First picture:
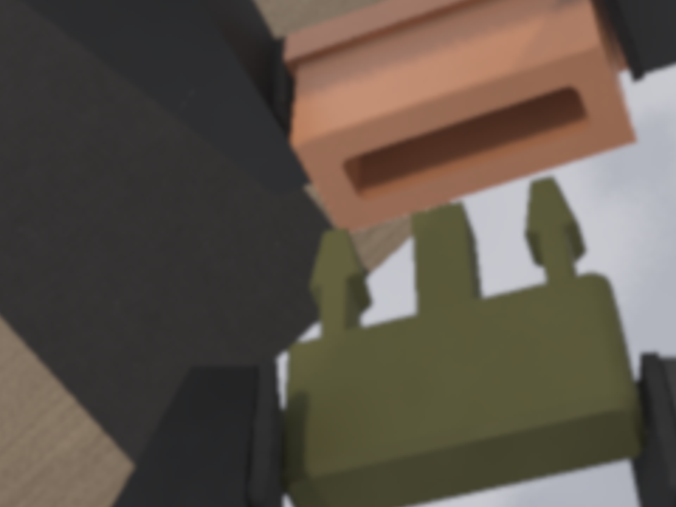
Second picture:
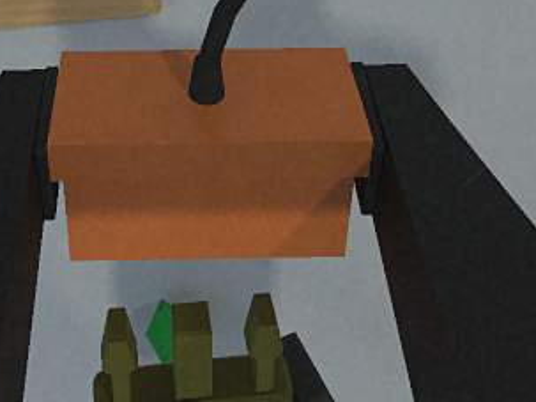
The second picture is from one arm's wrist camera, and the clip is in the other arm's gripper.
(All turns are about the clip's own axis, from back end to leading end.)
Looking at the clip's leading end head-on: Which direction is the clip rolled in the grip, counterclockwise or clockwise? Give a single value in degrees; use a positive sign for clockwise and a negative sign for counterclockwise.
16

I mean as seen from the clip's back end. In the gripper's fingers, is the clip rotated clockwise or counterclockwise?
Counterclockwise
